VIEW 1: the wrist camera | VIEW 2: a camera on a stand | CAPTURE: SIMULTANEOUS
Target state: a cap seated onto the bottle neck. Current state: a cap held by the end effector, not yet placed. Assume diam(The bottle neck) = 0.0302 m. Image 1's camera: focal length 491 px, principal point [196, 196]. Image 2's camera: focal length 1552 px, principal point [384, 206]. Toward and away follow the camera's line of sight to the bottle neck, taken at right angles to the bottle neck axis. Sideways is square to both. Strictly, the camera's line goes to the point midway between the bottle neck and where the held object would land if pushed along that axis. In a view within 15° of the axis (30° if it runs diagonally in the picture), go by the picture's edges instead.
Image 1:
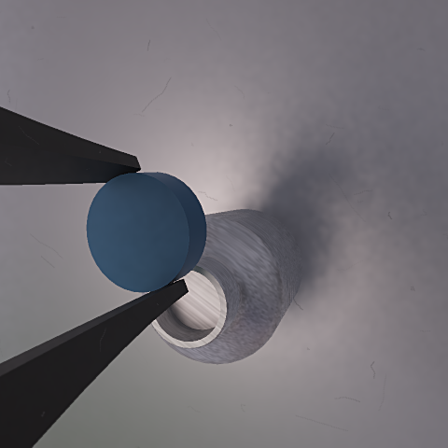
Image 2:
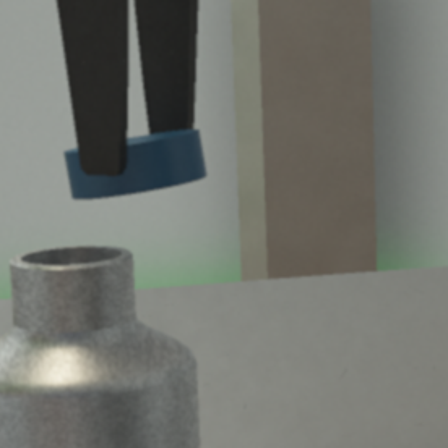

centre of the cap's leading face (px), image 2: [140, 187]
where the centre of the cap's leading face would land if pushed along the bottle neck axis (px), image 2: [142, 237]
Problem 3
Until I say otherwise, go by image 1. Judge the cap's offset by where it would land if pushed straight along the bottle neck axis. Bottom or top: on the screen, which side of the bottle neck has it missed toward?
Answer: top
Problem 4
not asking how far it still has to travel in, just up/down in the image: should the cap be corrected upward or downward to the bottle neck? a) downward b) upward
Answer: a
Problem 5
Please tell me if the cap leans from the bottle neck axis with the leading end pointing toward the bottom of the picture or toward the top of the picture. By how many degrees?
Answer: 0°
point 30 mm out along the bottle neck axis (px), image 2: [65, 136]
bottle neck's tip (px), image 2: [71, 255]
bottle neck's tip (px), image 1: [185, 305]
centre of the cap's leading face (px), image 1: [156, 227]
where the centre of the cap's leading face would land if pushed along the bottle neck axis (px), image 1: [171, 224]
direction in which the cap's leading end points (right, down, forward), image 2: [0.15, 0.98, 0.12]
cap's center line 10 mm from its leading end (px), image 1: [139, 232]
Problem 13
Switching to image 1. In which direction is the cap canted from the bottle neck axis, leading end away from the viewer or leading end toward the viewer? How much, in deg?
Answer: toward, 8°
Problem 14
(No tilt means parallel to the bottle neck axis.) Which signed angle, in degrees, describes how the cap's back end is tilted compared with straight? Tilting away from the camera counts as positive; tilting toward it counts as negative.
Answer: +8°
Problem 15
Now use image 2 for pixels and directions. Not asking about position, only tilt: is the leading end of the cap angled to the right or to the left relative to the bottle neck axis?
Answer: right
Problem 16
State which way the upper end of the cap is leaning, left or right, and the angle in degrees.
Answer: Left, 7 degrees
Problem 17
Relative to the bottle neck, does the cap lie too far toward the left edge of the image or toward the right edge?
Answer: It lies too far toward the right edge.
